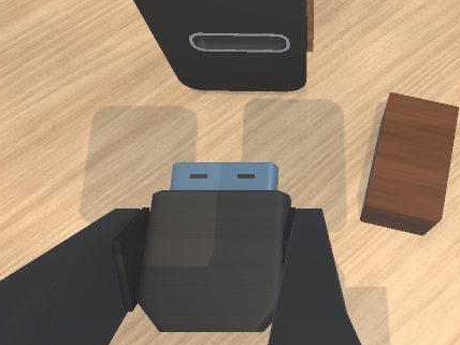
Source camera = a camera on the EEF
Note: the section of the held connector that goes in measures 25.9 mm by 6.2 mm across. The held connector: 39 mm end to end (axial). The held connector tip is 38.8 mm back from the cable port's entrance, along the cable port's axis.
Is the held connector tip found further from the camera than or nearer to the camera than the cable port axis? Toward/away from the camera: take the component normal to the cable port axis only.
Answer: Nearer

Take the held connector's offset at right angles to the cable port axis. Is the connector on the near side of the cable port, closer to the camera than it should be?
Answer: Yes
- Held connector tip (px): [226, 166]
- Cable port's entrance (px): [240, 42]
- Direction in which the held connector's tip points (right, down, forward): [0.00, -0.94, 0.34]
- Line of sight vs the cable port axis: 56 deg
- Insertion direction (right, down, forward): [0.00, -0.95, 0.32]
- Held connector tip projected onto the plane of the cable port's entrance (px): [236, 34]
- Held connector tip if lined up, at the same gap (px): [230, 171]
